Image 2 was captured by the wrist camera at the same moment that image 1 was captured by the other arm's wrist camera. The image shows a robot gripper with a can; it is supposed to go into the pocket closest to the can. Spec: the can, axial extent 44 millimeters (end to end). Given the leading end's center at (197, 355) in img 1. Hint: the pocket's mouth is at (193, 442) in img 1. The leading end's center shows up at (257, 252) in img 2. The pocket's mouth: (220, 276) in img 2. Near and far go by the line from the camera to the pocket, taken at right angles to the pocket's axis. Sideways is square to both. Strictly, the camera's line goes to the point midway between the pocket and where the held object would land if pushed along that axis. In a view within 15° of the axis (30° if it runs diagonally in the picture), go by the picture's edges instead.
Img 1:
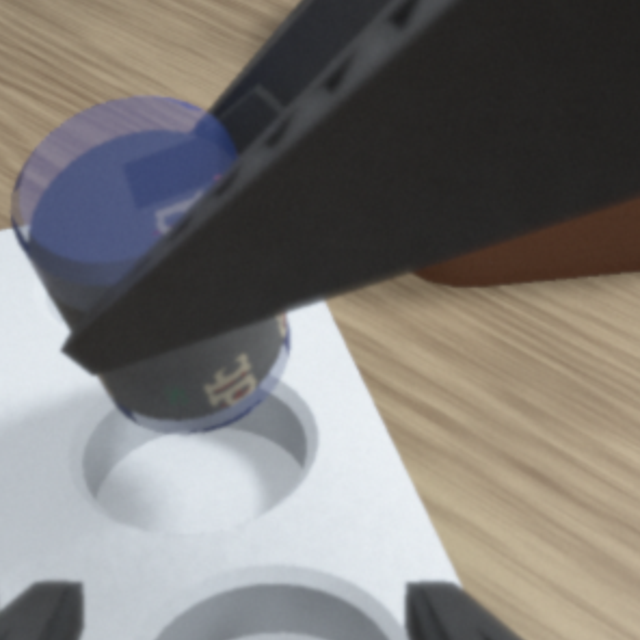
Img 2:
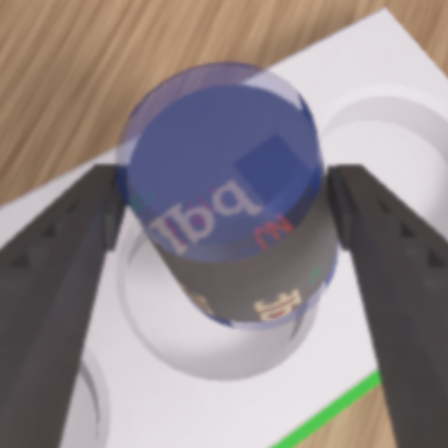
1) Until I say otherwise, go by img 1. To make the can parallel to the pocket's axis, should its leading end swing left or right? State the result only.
left
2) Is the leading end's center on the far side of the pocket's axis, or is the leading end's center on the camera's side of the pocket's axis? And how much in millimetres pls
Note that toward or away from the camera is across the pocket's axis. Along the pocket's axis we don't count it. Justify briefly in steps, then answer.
Img 1: leading end at (197, 355), pocket at (193, 442)
Img 2: leading end at (257, 252), pocket at (220, 276)
Let g be the gap along the axis, d the offset away from img 1's camera, and s the offset to the right in img 1
s ≈ 2.7 mm
In img 1 it looks 13.7 mm out along the axis: 0.74 g + 0.68 d - 0.01 s = 13.7
In img 2 it looks 4.7 mm across the axis (right is positive): 0.64 d + 0.77 s = 4.7
Solving: g = 14.8 mm, d = 4.1 mm
Answer: far side, 4.1 mm
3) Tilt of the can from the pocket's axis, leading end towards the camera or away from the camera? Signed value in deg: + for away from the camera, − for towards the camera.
17
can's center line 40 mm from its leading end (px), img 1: (126, 196)
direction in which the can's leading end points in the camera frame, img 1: [0.21, 0.44, 0.88]
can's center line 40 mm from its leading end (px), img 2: (217, 154)
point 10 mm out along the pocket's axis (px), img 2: (227, 258)
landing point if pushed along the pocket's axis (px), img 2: (243, 280)
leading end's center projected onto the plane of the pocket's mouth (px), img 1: (207, 424)
